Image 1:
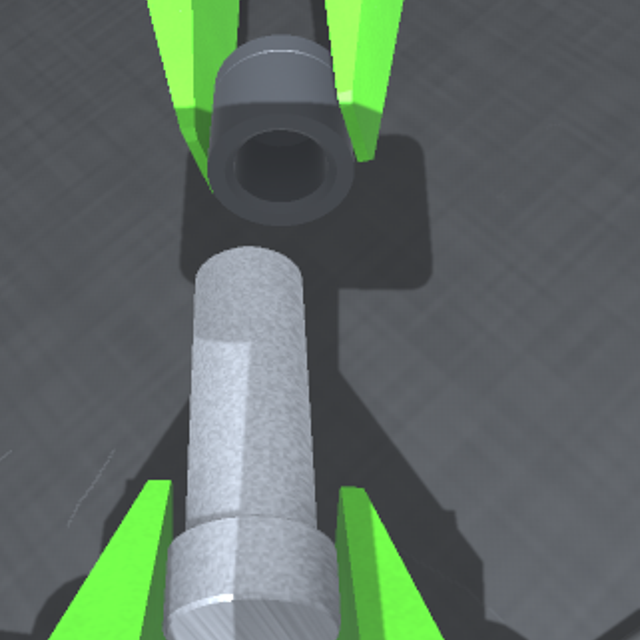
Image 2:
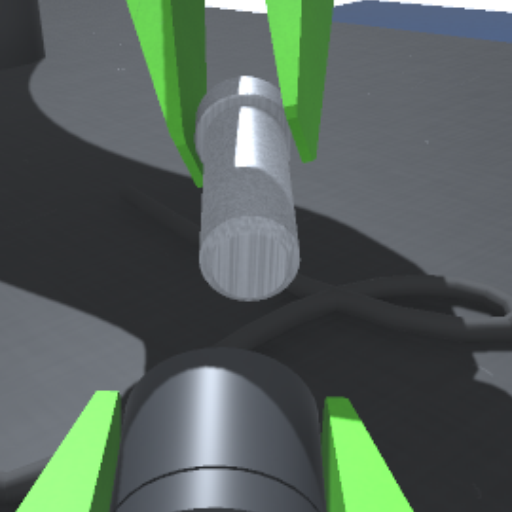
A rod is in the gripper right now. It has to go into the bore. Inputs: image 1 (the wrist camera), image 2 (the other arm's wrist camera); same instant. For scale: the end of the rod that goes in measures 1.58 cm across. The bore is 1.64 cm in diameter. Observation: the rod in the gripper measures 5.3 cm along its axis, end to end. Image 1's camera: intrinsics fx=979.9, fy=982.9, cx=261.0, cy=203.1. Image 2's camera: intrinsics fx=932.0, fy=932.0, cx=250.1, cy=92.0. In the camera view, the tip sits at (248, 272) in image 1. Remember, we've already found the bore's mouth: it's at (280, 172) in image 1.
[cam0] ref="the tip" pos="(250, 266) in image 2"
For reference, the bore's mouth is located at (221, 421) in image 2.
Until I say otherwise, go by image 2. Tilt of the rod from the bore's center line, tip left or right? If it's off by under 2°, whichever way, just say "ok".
ok
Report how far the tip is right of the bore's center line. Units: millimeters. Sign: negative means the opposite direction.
+3.6
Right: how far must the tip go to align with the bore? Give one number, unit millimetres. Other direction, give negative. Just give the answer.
-3.6
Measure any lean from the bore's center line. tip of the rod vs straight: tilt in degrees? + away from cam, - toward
-3°
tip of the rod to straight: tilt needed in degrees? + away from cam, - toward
+3°
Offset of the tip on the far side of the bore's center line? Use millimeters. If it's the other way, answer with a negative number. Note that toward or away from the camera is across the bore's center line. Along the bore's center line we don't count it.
-4.5
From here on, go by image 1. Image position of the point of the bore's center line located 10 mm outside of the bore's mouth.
(280, 212)
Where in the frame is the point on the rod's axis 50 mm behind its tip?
(252, 608)
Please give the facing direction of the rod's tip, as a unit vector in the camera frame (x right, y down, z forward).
[-0.02, -0.71, 0.70]
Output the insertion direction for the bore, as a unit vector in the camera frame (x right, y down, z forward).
[0.02, -0.67, 0.74]
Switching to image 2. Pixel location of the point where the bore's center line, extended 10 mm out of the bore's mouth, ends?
(223, 367)
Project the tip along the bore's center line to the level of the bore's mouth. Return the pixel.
(250, 396)
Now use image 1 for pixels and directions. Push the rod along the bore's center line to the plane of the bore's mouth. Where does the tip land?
(253, 157)
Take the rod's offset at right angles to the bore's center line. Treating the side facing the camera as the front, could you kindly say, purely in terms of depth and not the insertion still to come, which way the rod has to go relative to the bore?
Toward the back
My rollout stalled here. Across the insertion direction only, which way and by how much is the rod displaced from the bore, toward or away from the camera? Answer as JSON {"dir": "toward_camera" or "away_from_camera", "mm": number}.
{"dir": "toward_camera", "mm": 3.3}
